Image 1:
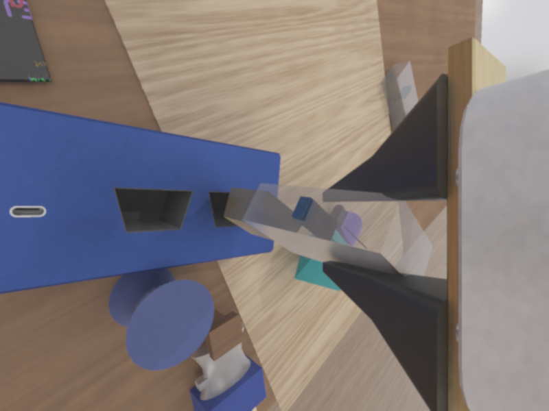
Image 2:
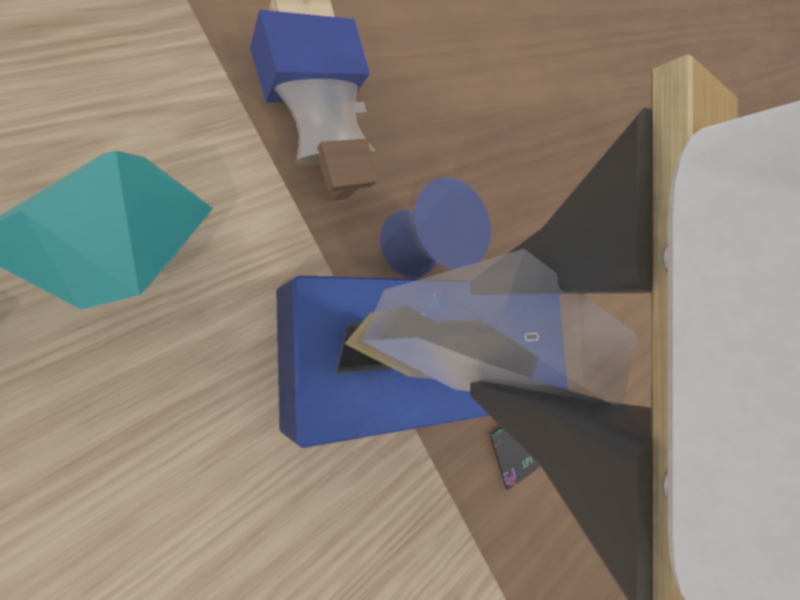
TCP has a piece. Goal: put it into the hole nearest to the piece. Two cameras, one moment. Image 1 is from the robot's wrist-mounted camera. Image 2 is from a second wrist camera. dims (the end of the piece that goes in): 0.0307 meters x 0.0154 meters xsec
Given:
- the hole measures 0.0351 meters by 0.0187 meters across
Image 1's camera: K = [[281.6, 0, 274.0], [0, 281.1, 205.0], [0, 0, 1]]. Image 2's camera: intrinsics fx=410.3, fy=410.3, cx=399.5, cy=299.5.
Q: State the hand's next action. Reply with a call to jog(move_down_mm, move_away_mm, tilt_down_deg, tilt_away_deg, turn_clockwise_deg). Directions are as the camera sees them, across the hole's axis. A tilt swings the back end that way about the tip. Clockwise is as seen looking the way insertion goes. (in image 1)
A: jog(-1.1, -0.4, 0, 0, -28)
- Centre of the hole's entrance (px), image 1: (235,209)
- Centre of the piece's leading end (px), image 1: (243,213)
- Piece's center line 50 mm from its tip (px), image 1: (313,228)
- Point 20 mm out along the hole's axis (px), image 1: (257,214)
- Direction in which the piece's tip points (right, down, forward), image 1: [-0.69, -0.11, 0.72]
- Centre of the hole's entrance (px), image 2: (376,345)
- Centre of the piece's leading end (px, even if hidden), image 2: (383,342)
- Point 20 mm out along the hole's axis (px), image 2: (399,345)
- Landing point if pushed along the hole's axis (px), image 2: (376,343)
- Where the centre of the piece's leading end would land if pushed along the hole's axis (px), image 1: (235,211)
